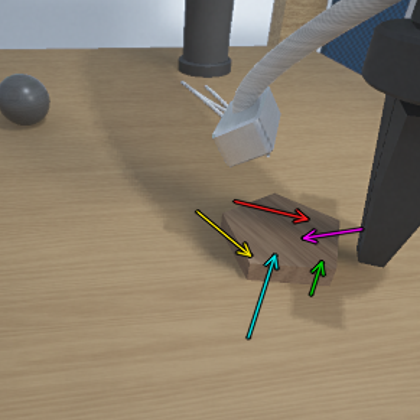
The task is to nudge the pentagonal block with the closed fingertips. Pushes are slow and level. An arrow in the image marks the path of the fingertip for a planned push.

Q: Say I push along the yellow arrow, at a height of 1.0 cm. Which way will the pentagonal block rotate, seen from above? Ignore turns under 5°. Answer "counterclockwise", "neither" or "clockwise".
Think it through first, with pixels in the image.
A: The push goes from (197, 211) to (250, 255).
In the image, it goes mostly right.
The center of mass is at (281, 236).
The push's line passes below the center of mass.
Pushing right, below the center of mass, turns it counterclockwise.
Answer: counterclockwise
